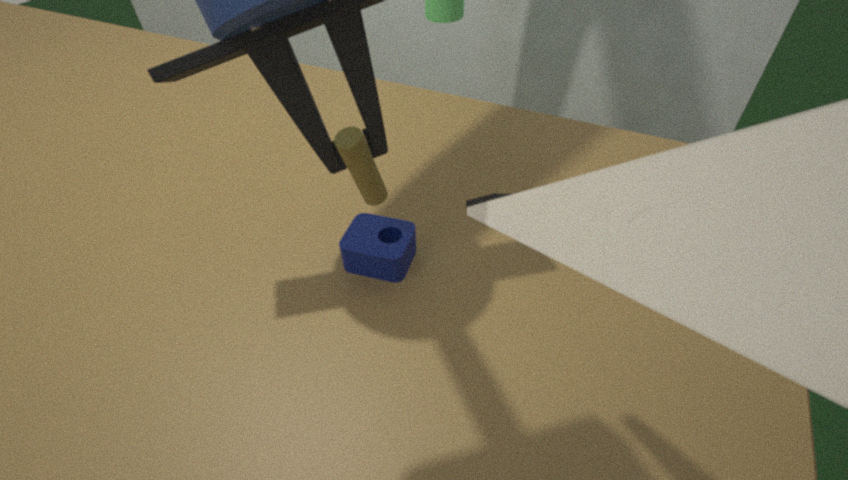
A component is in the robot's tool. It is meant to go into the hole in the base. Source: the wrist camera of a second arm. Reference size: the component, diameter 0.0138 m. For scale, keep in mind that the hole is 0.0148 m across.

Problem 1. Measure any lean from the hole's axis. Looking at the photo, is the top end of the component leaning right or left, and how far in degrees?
Left, 12°
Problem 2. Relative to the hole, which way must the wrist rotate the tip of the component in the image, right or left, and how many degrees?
Left, 12 degrees
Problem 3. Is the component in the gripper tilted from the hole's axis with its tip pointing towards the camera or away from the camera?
away
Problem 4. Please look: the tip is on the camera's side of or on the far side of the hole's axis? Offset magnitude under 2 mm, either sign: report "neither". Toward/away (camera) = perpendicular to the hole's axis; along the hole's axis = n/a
neither
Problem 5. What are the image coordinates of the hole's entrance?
(390, 234)
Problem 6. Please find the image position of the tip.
(375, 195)
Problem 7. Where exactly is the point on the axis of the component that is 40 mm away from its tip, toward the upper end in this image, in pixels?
(352, 145)
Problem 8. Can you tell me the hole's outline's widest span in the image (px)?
25 px
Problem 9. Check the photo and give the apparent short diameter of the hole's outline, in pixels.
17 px
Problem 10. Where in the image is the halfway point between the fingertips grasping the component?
(360, 163)
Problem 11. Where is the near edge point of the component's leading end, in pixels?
(377, 205)
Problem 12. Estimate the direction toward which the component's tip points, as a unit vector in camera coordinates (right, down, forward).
[0.19, 0.51, 0.84]
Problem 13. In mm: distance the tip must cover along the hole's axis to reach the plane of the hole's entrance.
30.8 mm
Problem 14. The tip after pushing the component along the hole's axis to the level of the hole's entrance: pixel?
(380, 236)
